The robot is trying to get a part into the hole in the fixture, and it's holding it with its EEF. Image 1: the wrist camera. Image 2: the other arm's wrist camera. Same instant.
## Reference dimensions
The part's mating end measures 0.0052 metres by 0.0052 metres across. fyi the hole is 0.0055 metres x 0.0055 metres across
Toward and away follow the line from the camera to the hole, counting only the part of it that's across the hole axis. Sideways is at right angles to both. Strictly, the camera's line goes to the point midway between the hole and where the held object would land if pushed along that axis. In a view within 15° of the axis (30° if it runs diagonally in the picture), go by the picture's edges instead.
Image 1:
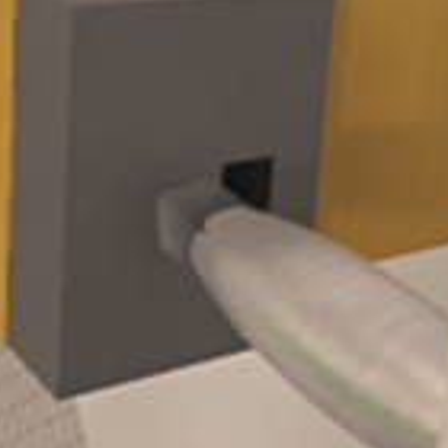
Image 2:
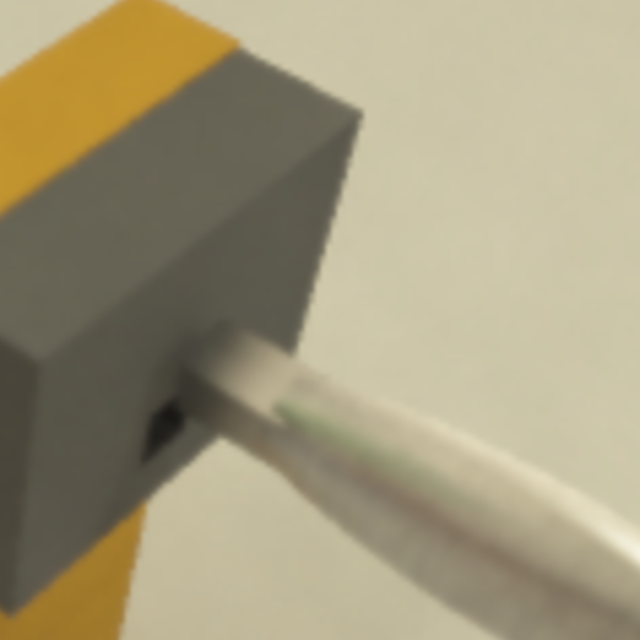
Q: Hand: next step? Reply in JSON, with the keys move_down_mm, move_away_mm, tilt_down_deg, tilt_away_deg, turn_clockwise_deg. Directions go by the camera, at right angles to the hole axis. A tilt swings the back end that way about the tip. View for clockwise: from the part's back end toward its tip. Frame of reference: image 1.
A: {"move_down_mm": -4.9, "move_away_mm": 5.8, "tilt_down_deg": 0, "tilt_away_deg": 1, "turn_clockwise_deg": 9}

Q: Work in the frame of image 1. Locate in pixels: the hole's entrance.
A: (246,188)

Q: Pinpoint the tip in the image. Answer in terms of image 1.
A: (183,210)

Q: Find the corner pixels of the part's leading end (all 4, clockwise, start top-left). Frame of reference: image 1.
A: (154,193), (206,176), (211,227), (159,246)

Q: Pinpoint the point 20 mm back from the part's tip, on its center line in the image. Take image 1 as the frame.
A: (308,304)

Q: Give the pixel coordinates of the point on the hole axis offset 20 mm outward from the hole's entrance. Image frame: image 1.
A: (376,273)

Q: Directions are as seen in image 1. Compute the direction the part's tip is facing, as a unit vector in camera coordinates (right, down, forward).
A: [-0.60, -0.26, 0.76]

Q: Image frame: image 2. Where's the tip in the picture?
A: (198,362)

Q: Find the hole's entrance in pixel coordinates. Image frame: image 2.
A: (167,423)

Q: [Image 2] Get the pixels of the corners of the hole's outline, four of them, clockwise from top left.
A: (150,416), (195,378), (184,430), (140,467)

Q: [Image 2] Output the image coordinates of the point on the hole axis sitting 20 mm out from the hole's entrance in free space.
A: (389,565)

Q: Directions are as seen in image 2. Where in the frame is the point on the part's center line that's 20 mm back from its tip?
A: (437,506)

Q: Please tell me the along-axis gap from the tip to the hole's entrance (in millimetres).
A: 1.6

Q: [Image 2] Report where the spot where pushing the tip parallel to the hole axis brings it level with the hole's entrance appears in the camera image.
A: (180,351)

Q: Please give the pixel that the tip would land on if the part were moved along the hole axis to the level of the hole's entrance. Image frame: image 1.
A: (174,204)
